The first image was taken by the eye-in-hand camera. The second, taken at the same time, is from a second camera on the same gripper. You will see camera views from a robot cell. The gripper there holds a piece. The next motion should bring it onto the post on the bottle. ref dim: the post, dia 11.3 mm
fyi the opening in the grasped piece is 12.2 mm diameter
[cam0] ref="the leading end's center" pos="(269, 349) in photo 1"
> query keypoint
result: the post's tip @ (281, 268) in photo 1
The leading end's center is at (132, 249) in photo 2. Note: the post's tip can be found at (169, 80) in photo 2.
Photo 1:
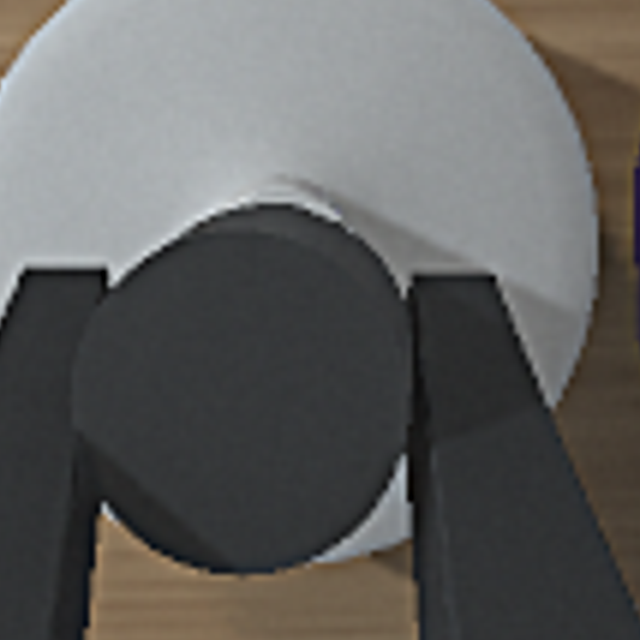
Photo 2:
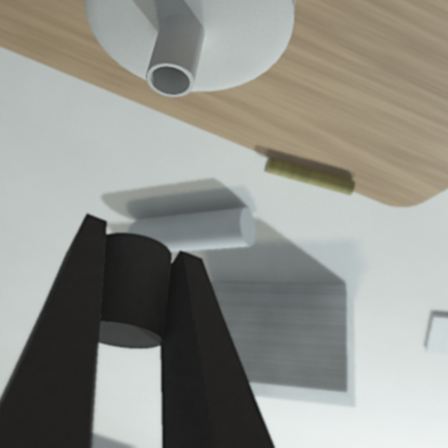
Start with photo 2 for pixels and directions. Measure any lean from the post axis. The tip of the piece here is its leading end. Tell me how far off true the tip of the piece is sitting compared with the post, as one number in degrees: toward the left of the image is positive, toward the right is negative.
5°
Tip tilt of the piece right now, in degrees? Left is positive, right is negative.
+5°
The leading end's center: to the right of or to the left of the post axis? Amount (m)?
Right, 0.0008 m
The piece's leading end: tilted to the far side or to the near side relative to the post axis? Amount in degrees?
Near side, 1°
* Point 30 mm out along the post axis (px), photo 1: (286, 325)
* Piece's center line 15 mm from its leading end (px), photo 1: (240, 399)
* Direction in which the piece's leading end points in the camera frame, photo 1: [0.09, 0.07, 0.99]
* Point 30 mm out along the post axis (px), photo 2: (142, 191)
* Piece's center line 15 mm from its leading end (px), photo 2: (119, 332)
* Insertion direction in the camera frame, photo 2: [0.22, -0.78, 0.59]
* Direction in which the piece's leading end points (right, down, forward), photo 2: [0.14, -0.81, 0.57]
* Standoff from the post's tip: 0.0422 m
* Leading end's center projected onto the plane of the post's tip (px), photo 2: (172, 83)
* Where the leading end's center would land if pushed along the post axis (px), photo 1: (267, 261)
